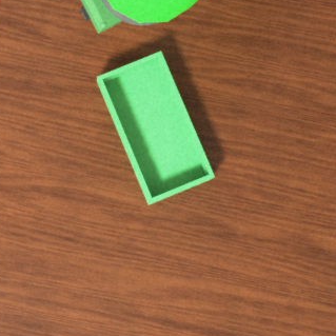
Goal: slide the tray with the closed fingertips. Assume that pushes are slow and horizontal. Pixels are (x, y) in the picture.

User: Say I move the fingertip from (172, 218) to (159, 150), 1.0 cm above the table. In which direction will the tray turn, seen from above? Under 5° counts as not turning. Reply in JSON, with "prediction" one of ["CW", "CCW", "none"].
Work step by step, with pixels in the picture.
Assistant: In the picture, it goes mostly up.
The center of mass is at (154, 128).
The push's line passes through the center of mass.
Pushing up, through the center of mass, slides it with almost no turn.
Answer: {"prediction": "none"}
